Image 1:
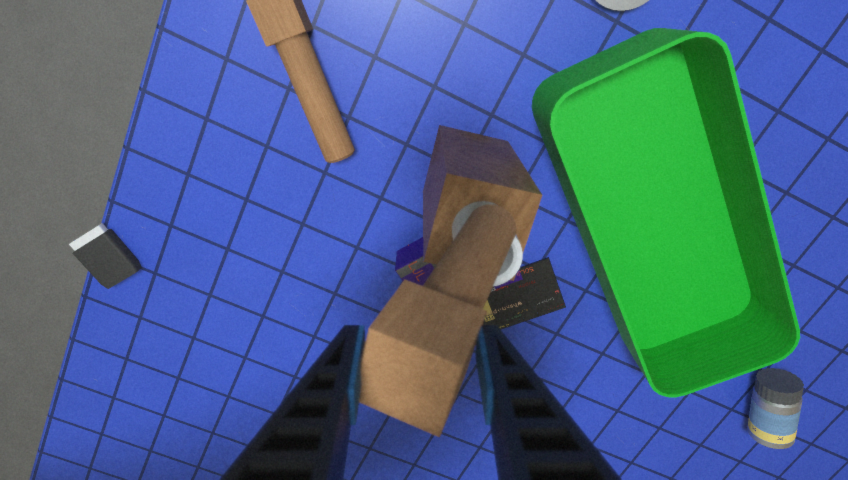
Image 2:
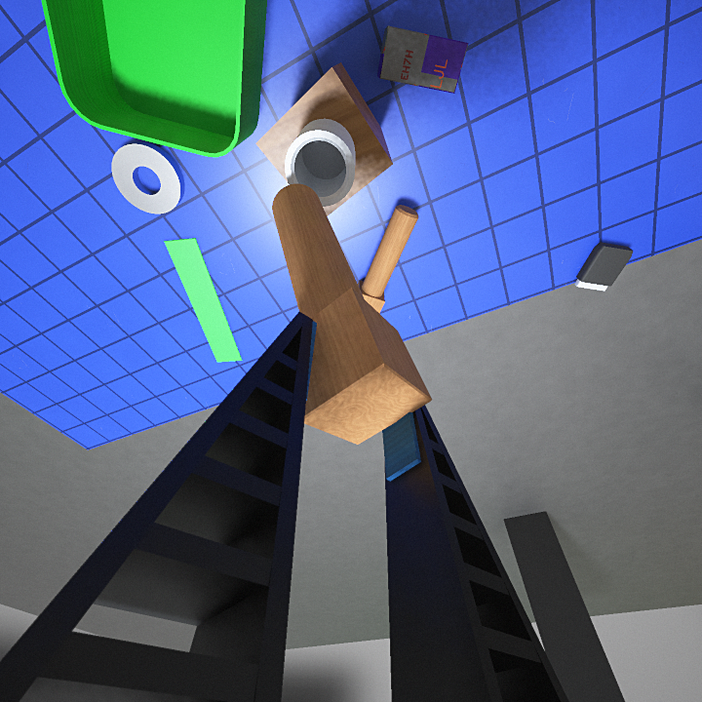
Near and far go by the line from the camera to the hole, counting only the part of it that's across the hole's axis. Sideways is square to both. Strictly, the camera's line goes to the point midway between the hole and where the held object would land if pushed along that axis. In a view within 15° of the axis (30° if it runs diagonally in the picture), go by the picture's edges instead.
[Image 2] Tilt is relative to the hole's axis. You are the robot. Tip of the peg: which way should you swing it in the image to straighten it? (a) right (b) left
a
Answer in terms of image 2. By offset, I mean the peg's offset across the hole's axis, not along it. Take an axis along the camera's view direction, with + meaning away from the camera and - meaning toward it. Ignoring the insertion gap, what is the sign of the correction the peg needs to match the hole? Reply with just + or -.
-
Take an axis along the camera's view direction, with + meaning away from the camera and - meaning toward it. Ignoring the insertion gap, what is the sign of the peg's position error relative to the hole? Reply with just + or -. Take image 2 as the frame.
+
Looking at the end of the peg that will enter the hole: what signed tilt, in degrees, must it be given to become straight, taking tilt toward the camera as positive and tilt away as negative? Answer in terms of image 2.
-2.5°
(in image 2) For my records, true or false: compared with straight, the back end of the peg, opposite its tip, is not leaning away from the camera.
False
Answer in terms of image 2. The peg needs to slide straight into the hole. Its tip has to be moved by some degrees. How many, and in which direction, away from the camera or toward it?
2.5 degrees, away from the camera.
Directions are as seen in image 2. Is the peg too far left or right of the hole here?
left
